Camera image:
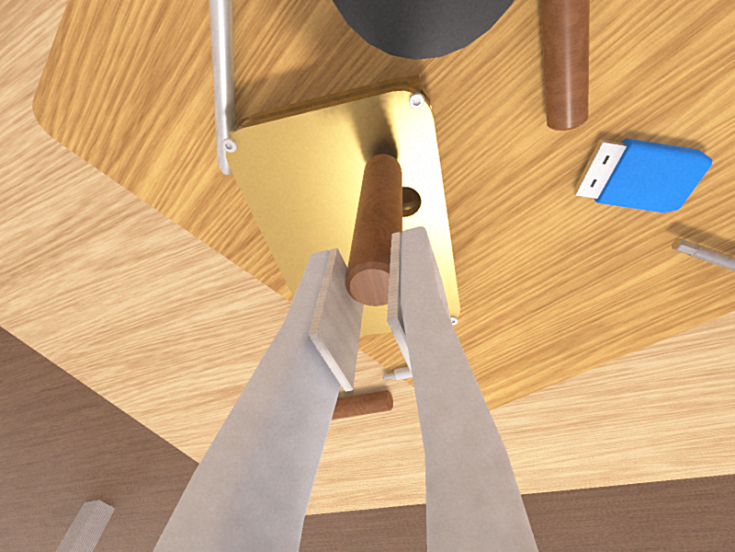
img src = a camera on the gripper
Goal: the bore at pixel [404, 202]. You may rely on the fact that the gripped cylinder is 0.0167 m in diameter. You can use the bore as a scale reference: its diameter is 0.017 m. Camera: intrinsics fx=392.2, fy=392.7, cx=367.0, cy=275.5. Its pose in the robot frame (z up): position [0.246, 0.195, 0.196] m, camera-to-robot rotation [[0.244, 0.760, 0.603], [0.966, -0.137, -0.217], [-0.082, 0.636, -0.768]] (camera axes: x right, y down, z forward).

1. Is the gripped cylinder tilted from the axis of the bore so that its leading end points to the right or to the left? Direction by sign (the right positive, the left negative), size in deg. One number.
-1.1

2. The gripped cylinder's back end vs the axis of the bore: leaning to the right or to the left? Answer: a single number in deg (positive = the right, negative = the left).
1.1

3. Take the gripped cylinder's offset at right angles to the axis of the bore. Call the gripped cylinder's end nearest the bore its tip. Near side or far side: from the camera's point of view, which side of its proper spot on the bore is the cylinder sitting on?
Near side

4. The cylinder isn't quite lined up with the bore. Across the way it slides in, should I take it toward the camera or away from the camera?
away

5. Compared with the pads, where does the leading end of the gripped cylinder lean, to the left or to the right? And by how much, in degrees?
1.2 degrees left

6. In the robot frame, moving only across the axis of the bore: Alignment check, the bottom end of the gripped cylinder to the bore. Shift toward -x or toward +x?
+x

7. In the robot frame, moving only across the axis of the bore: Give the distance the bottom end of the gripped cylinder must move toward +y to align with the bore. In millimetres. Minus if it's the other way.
5.3

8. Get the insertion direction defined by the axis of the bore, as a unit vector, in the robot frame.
[0.00, 0.00, -1.00]

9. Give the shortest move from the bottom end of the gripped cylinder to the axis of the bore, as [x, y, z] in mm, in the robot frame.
[20.9, 5.3, 0.0]

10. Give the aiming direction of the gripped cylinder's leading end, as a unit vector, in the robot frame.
[0.01, -0.02, -1.00]
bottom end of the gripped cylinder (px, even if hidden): x=383, y=171
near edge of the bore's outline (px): x=405, y=186
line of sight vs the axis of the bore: 28.9 degrees
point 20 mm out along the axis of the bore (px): x=403, y=224
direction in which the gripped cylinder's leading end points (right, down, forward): [0.06, -0.63, 0.78]
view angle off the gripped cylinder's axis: 24.1 degrees
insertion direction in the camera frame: [0.08, -0.64, 0.77]
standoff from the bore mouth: 7.8 mm
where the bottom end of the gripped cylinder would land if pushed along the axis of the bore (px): x=383, y=163
